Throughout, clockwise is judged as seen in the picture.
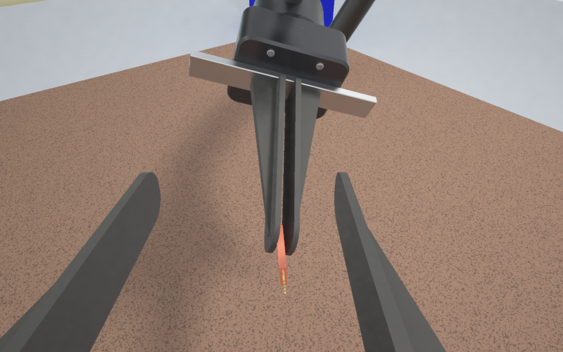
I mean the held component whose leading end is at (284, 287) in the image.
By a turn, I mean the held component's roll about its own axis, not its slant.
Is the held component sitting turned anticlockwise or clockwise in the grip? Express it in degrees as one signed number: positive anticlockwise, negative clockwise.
19
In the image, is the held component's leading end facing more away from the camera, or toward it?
toward
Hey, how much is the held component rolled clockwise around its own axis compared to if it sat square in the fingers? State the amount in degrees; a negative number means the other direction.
-19
